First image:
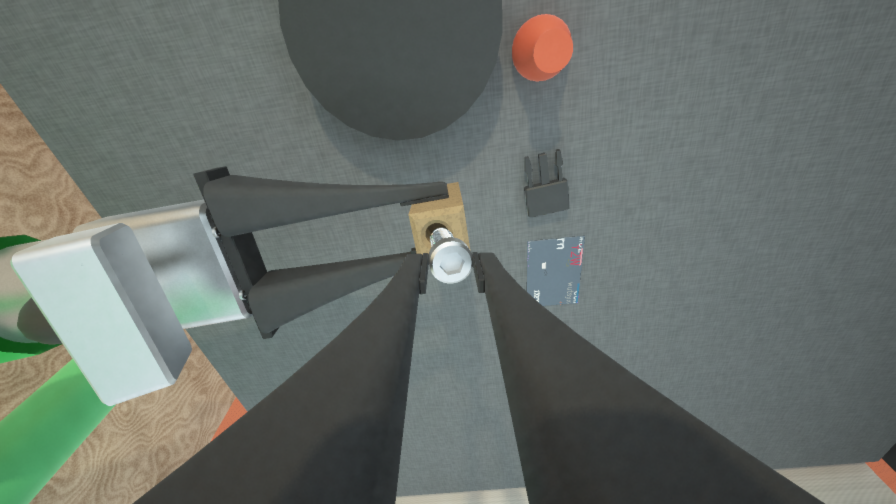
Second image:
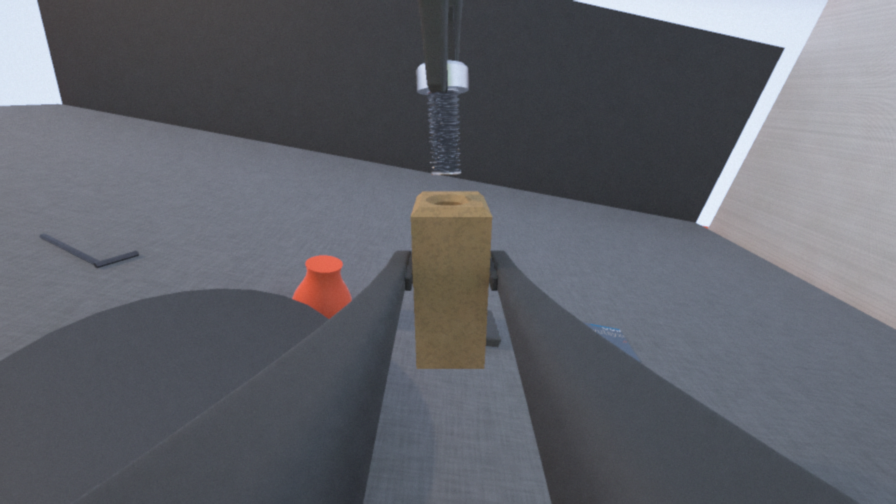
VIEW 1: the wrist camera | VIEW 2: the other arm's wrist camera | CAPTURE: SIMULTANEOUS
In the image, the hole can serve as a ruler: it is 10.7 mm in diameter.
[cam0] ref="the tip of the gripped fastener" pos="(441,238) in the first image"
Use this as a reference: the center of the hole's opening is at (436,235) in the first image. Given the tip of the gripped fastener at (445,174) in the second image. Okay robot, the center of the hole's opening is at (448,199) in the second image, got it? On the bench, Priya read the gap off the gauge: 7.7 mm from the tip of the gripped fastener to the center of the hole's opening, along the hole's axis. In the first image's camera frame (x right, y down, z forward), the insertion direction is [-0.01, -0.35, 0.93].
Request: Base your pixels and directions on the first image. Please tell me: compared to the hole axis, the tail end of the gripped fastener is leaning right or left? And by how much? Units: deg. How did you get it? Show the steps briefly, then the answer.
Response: Tip at (441,238)
30 mm back along its center line: (451,262)
If it were straight, that would be at (441,267)
The difference has a component of 10.3 px right
At about 2.86 px/mm, that's 10.3 / 2.86 = 3.6 mm
Its tail end leans asin(3.6 / 30) = 7° that way, so its tip points left
Answer: Right, 7°

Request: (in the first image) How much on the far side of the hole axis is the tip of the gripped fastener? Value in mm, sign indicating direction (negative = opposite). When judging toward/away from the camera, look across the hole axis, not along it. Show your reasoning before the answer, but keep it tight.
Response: The first image: tip at (441,238), hole at (436,235)
The second image: tip at (445,174), hole at (448,199)
Let g be the gap along the axis, d the offset away from the first image's camera, and s the offset to the right in the first image
s ≈ 2.1 mm
In the first image it looks 1.3 mm out along the axis: 0.33 g + 0.94 d - 0.02 s = 1.3
In the second image it looks 8.0 mm out along the axis: 0.97 g - 0.05 d + 0.24 s = 8.0
Solving: g = 7.7 mm, d = -1.3 mm
Answer: -1.3

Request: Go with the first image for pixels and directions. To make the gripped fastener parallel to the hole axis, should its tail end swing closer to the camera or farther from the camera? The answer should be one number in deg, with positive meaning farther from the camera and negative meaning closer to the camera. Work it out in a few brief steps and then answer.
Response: Tip at (441,238)
30 mm back along its center line: (451,262)
If it were straight, that would be at (441,267)
The difference has a component of 5.0 px closer to the camera
At about 2.62 px/mm, that's 5.0 / 2.62 = 1.9 mm
Its tail end leans asin(1.9 / 30) = 4° that way, so its tip points farther from the camera
Answer: 4
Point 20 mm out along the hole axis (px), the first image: (436,252)
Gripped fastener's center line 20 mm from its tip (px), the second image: (443,107)
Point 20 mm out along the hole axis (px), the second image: (448,134)
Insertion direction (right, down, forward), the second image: [0.00, 0.93, 0.37]
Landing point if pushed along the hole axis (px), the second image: (445,197)
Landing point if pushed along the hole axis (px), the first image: (441,233)

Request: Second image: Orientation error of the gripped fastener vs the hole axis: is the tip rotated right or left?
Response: Right

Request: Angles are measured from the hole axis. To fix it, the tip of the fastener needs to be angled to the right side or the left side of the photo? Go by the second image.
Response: It needs to be angled to the left side.

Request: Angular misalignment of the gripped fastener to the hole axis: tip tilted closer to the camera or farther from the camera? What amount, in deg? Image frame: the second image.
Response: Closer, 7°

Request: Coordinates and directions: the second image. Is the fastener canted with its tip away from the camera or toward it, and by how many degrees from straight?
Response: Tip toward the camera, 7°
